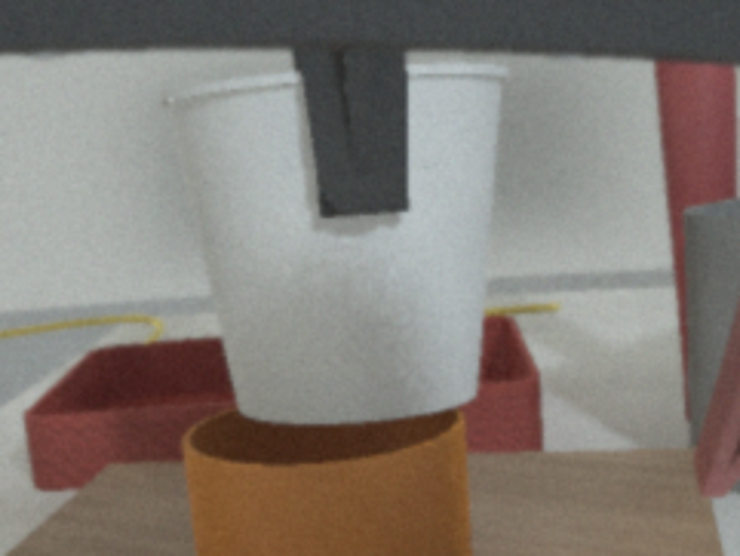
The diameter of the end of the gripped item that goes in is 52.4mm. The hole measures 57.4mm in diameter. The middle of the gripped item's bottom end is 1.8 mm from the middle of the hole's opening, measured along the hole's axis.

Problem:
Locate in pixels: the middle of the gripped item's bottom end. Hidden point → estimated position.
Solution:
(358, 399)
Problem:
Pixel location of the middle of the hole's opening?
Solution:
(322, 424)
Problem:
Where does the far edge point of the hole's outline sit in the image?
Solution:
(321, 393)
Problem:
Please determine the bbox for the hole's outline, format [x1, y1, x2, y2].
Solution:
[189, 391, 457, 464]
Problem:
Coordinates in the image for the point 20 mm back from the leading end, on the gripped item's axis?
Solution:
(351, 309)
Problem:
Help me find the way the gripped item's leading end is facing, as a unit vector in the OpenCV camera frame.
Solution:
[0.08, 0.97, 0.22]
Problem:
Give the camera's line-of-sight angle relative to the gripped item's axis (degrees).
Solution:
79.8
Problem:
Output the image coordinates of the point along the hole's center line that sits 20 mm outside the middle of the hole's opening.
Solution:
(314, 332)
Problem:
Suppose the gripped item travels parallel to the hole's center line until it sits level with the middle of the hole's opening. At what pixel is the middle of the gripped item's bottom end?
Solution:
(358, 407)
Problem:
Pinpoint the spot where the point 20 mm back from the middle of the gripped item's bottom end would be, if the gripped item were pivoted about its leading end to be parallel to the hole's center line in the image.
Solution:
(350, 309)
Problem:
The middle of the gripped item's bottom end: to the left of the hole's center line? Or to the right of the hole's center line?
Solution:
Right
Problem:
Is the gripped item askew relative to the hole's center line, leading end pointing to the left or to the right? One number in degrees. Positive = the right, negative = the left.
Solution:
-0.7
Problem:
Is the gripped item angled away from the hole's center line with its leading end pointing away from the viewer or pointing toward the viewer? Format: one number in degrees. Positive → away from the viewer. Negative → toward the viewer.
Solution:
-3.6
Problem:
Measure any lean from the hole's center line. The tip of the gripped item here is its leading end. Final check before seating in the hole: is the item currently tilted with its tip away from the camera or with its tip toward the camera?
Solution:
It is tilted with its tip 3.6° toward the camera.
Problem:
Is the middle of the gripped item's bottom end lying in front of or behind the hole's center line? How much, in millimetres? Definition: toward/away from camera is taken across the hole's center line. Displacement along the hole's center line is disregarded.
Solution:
Hard to tell from this view: probably between 4 mm behind and 16 mm behind. I'd look again from closer, or from another side.
